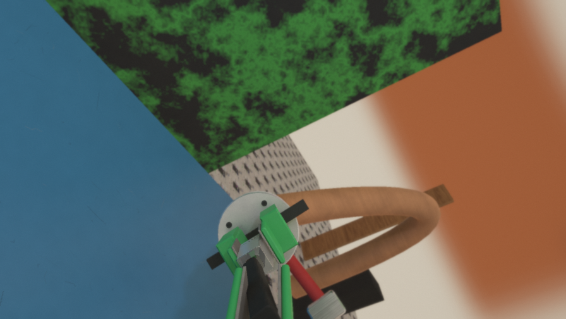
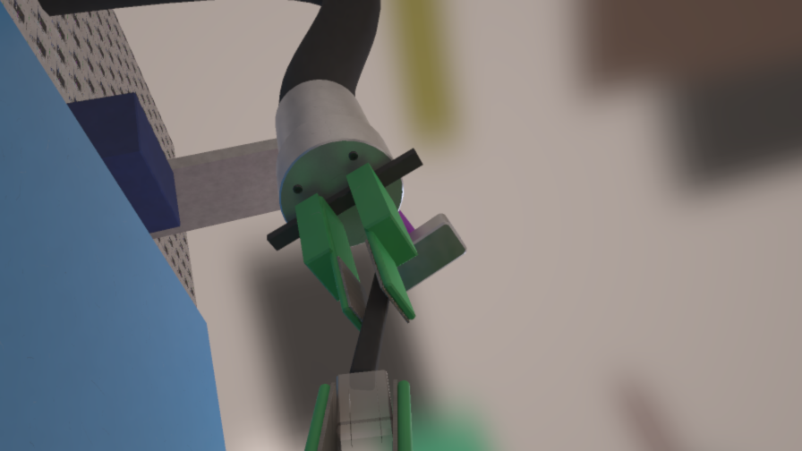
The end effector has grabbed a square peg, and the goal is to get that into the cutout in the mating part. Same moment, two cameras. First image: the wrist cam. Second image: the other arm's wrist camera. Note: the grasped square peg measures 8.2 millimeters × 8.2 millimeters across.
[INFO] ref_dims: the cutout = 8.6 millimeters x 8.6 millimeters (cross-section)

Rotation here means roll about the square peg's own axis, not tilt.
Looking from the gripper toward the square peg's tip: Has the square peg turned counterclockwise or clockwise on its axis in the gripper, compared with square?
counterclockwise
